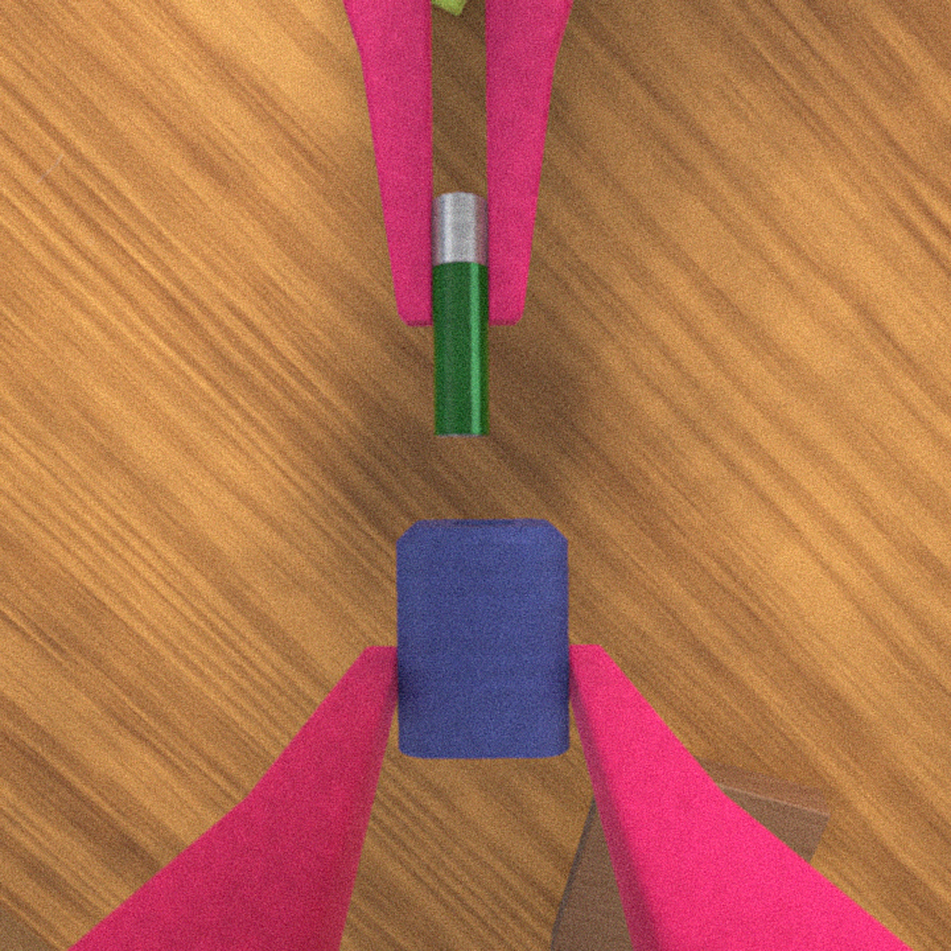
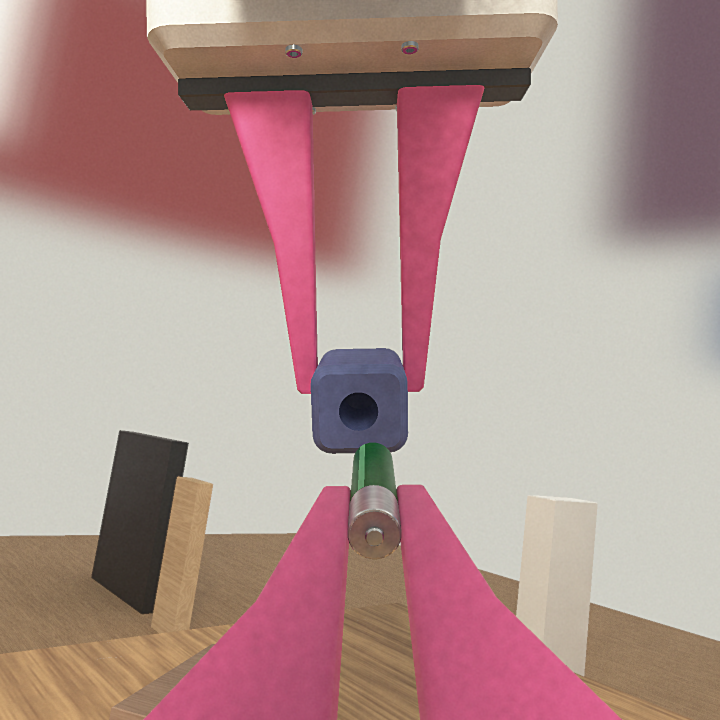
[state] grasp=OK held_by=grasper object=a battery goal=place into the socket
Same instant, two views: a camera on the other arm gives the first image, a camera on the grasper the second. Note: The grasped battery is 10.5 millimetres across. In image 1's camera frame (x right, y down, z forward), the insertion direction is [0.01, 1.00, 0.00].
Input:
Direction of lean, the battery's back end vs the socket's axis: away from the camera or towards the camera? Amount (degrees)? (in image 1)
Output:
0°
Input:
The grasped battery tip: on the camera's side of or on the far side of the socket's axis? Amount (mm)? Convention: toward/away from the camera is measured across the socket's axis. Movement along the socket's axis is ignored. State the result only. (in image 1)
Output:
10 mm to the far side
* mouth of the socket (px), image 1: [483, 522]
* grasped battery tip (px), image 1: [461, 437]
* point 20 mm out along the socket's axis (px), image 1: [482, 408]
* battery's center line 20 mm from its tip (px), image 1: [460, 330]
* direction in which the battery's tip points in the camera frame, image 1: [0.01, 1.00, 0.00]
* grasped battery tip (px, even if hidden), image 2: [372, 461]
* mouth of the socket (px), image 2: [358, 411]
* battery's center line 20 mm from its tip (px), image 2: [373, 488]
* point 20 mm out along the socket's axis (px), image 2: [357, 430]
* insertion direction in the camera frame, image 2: [0.01, -0.15, 0.99]
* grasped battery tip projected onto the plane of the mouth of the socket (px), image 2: [372, 443]
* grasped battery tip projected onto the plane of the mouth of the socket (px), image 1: [462, 519]
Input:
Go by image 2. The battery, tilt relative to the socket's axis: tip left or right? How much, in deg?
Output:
0°
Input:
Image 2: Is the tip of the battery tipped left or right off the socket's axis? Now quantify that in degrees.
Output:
0°
